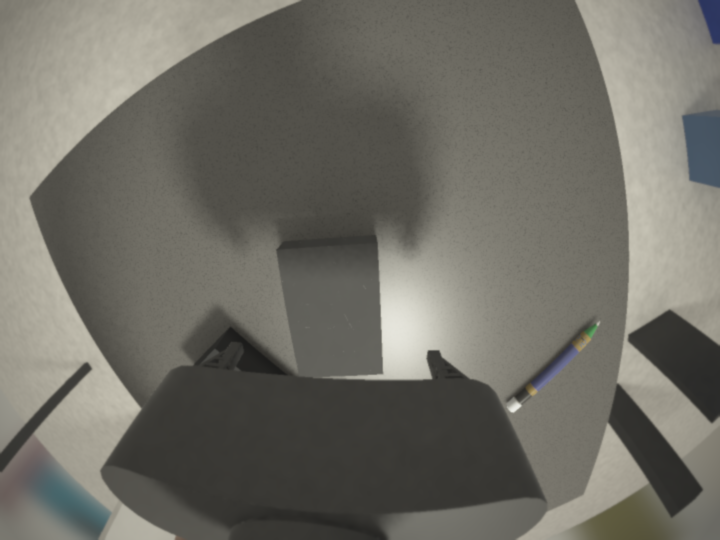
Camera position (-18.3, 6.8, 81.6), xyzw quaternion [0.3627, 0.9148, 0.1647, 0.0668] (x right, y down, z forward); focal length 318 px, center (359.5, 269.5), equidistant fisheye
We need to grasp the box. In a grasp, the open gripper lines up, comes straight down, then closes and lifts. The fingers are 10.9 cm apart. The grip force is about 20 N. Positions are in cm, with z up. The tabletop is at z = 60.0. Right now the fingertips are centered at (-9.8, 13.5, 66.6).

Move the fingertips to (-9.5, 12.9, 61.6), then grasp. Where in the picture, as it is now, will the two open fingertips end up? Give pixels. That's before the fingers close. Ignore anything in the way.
(256, 306) and (405, 311)

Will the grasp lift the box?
Yes

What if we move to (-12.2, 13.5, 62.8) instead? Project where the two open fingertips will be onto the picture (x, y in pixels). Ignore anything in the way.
(281, 296) and (444, 300)

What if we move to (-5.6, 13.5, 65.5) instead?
(215, 369) and (373, 380)
